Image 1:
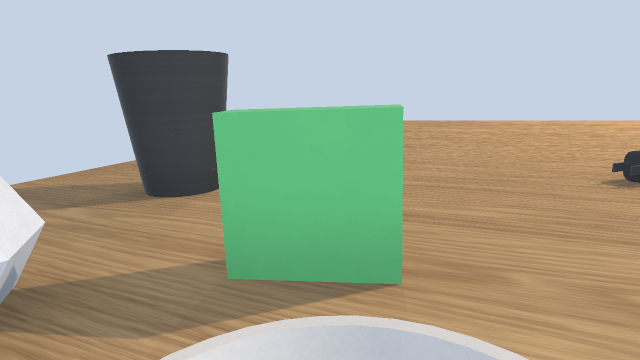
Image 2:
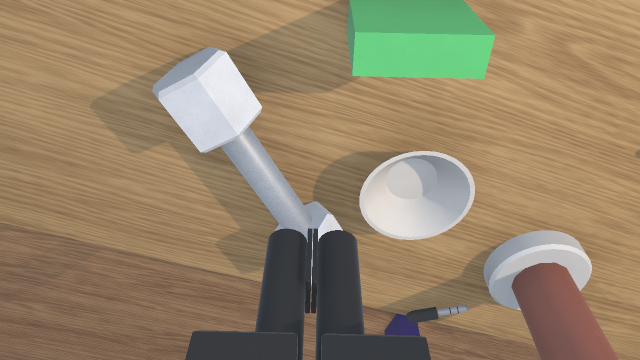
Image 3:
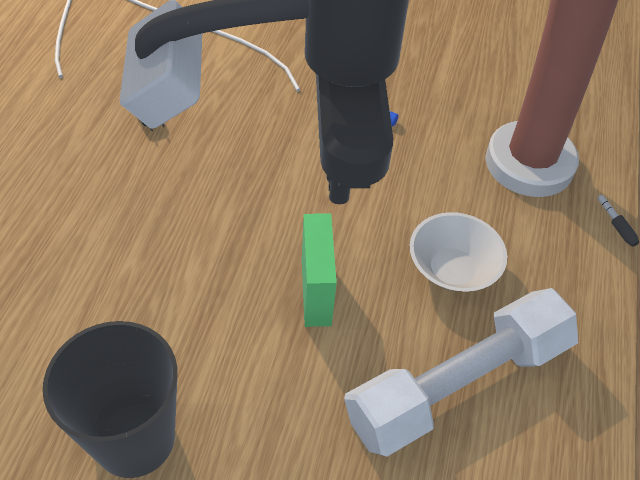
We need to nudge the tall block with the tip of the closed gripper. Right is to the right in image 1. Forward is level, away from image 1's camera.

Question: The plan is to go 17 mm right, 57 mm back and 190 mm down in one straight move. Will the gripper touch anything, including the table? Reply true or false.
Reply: false
